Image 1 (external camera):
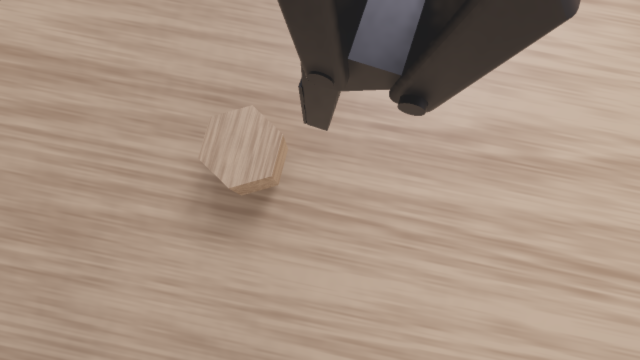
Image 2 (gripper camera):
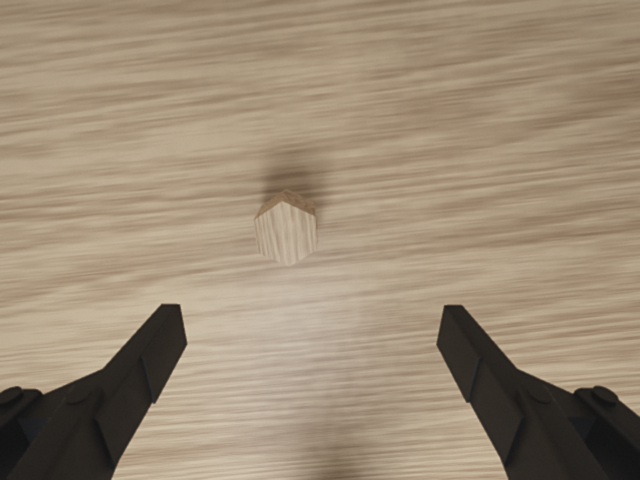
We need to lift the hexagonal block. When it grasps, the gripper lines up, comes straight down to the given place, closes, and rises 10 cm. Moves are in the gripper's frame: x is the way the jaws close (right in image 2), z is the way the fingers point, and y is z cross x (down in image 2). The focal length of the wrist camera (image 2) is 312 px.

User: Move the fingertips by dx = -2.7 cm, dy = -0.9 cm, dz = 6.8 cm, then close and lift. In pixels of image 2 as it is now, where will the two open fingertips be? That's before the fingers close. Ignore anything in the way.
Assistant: [179, 230] and [346, 232]

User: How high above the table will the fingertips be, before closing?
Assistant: 2.0 cm

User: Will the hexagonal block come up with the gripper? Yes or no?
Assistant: Yes
